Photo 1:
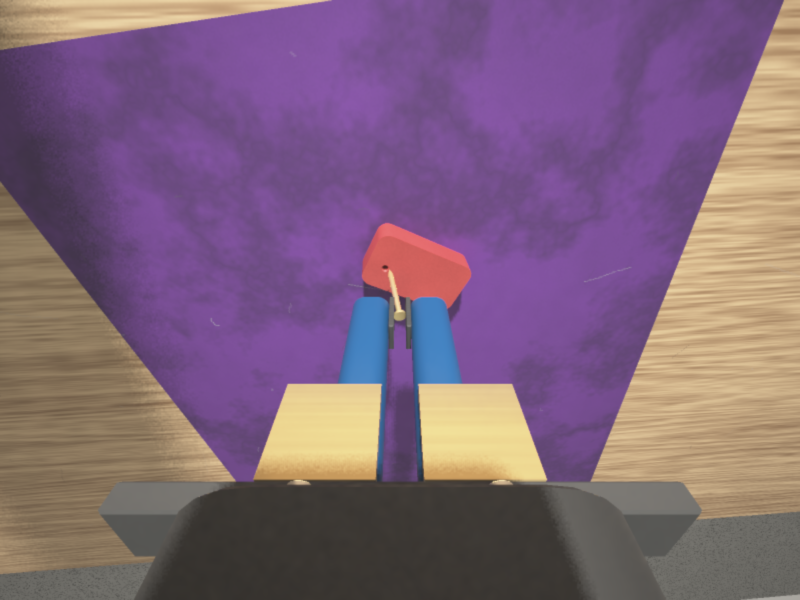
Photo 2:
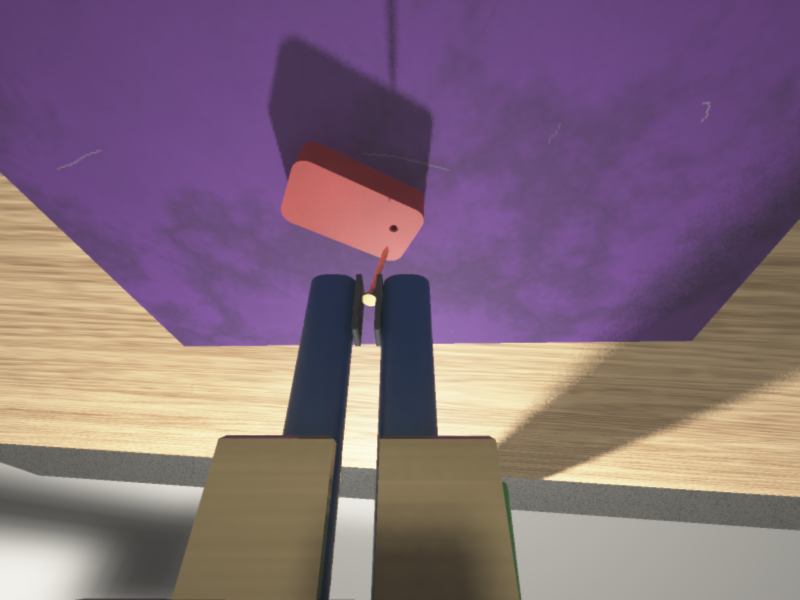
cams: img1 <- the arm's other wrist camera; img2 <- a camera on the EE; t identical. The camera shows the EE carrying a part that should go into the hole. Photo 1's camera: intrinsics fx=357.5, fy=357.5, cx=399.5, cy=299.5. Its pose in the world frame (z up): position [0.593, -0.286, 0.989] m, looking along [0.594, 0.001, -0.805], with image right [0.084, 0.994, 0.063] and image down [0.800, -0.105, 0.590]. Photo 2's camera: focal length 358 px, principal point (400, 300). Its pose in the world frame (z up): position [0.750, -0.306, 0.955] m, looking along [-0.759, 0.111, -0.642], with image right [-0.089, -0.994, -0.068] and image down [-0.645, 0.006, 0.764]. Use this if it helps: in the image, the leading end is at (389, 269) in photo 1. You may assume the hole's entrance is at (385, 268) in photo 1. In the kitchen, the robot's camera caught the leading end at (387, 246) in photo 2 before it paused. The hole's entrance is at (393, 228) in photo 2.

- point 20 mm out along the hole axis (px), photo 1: (386, 295)
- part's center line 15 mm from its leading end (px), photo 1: (394, 293)
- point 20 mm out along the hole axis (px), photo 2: (388, 269)
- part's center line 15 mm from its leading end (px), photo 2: (378, 273)
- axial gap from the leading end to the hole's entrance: 6 mm
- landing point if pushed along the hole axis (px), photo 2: (389, 234)
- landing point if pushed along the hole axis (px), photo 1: (388, 262)
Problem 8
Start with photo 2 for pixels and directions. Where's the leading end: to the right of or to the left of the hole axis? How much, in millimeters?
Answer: 1 mm left
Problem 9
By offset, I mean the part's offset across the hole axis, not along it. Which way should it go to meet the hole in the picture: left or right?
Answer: Right
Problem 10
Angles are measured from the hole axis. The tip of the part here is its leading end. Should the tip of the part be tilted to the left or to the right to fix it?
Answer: The tip should be tilted to the left.
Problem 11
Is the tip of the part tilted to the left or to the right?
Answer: The tip is tilted to the right.
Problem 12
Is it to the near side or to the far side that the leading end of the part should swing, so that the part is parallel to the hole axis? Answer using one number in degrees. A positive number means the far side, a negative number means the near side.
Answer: -6
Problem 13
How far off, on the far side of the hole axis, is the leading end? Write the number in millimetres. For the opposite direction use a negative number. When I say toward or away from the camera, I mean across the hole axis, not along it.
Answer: 3
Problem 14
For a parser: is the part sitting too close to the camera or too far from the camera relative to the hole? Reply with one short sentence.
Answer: It is too far from the camera.
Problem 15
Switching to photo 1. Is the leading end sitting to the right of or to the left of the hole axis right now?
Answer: right
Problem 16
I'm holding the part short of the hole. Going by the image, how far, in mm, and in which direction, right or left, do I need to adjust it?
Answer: 2 mm, left
